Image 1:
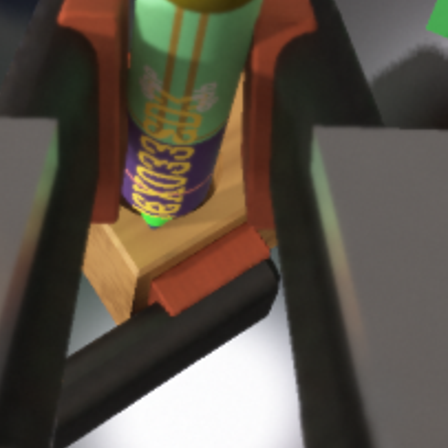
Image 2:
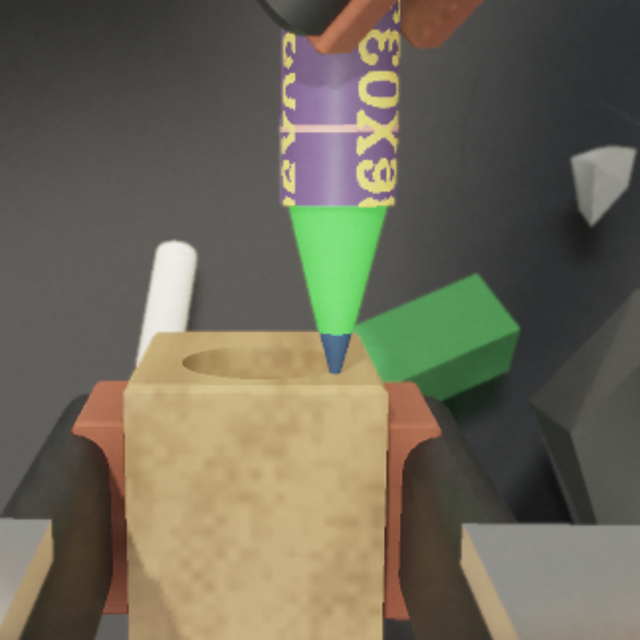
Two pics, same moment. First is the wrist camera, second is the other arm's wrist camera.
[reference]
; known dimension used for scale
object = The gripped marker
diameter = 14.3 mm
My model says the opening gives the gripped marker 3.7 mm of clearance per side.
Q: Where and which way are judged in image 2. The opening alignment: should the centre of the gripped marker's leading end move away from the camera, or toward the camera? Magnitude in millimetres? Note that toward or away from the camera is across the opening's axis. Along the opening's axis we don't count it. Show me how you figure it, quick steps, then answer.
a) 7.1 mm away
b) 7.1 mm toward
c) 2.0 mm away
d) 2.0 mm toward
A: Image 2: leading end at (335, 372), opening at (261, 361)
Image 1: leading end at (153, 225), opening at (160, 159)
Let g be the gap along the axis, d the offset away from image 2's camera, and s the offset to the right in image 2
s ≈ 9.7 mm
In image 2 it looks -1.4 mm out along the axis: 0.98 g + 0.21 d - 0.01 s = -1.4
In image 1 it looks 0.9 mm across the axis (right is positive): 0.76 d + 0.65 s = 0.9
Solving: g = 0.2 mm, d = -7.1 mm
So: a
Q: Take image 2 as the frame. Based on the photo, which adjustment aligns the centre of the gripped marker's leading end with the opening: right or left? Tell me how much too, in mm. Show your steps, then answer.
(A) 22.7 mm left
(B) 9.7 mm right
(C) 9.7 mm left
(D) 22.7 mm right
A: Leading end at (335, 372), opening at (261, 361)
Gap along the axis ≈ 0.2 mm
Pushed straight in, it lands at (335, 374)
Its miss has a component of 73.8 px right
Scale that way ≈ 7.59 px/mm
Offset = 73.8 / 7.59 = 9.7 mm
So: C
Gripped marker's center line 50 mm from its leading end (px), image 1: (180, 87)
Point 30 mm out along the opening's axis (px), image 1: (175, 78)
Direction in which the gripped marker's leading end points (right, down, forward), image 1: [-0.05, 0.55, 0.84]
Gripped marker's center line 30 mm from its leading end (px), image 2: (338, 135)
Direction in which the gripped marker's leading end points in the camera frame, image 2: [0.01, 0.98, 0.19]
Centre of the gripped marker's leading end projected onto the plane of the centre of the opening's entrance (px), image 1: (153, 226)
